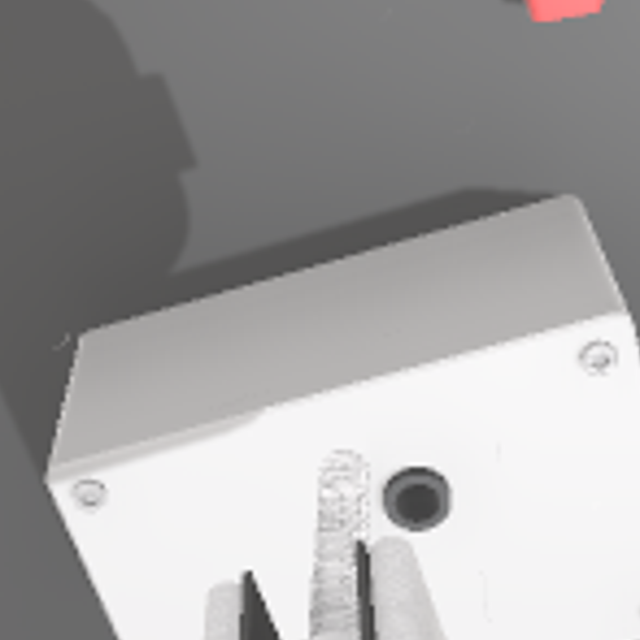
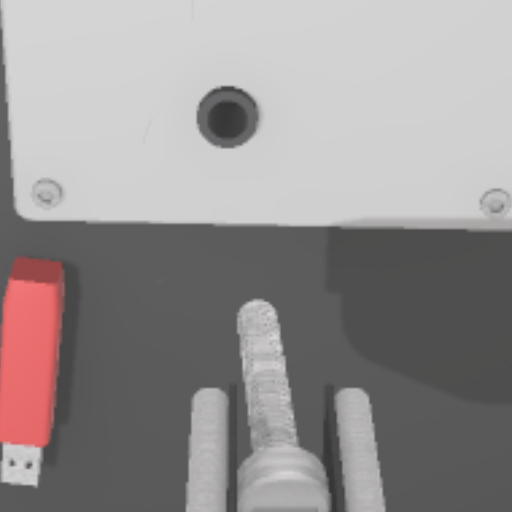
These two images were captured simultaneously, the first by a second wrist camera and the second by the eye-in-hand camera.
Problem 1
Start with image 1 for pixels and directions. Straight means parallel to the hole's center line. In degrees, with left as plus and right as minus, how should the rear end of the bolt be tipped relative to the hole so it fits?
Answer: -4°

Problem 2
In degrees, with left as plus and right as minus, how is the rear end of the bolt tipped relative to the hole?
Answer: +4°

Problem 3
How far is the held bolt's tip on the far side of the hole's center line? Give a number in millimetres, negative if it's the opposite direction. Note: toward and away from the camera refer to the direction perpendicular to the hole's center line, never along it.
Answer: -20.6

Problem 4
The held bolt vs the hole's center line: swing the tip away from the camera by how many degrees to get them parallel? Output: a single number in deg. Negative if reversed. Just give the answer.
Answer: 1

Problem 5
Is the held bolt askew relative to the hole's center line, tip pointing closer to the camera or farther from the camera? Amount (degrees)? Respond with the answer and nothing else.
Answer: 1 degree closer
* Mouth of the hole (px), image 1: (417, 503)
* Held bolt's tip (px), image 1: (344, 468)
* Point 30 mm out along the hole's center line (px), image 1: (435, 633)
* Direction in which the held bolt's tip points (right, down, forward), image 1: [0.06, -0.52, 0.85]
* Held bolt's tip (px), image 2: (257, 316)
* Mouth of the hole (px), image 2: (227, 120)
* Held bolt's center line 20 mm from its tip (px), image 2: (267, 392)
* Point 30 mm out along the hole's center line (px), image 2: (225, 206)
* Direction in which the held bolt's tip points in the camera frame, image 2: [-0.06, -0.51, 0.86]
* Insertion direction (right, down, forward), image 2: [0.00, -0.51, 0.86]
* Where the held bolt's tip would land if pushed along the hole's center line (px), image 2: (255, 245)
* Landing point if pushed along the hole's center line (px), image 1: (339, 382)

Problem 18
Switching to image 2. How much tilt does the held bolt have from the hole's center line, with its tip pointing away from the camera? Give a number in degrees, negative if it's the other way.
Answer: 0

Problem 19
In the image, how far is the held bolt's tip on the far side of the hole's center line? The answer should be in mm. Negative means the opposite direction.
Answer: 22.0

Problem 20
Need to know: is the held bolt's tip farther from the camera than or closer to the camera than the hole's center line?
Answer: Farther
